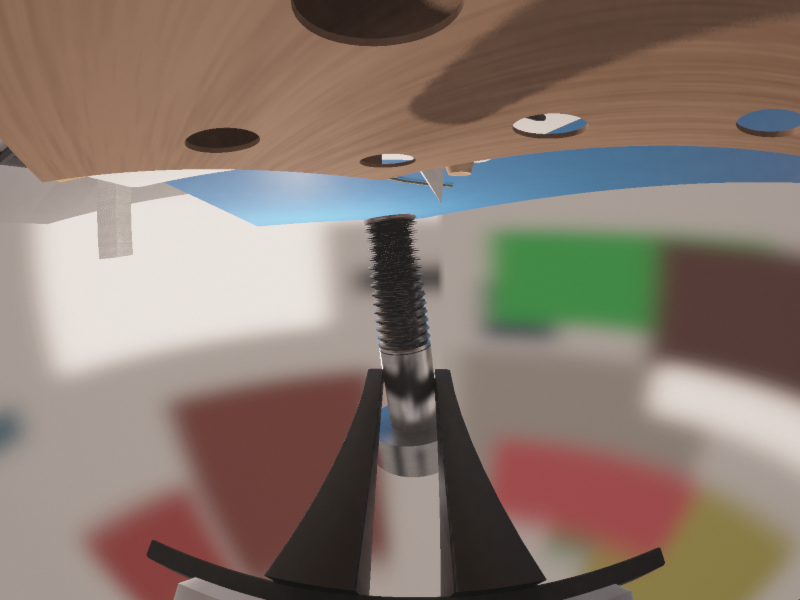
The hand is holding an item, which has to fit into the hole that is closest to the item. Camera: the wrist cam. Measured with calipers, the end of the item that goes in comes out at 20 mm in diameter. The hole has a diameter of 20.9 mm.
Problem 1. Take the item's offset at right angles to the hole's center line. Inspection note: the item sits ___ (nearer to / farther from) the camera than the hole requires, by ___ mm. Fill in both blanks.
Nearer to, 3 mm
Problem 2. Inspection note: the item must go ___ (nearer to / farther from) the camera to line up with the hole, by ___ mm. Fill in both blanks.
Farther from, 3 mm
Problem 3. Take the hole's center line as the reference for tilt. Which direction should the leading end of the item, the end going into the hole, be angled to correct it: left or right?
right
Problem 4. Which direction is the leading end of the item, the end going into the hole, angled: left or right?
left
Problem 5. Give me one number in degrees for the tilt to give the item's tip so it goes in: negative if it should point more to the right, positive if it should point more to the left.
-4.6°
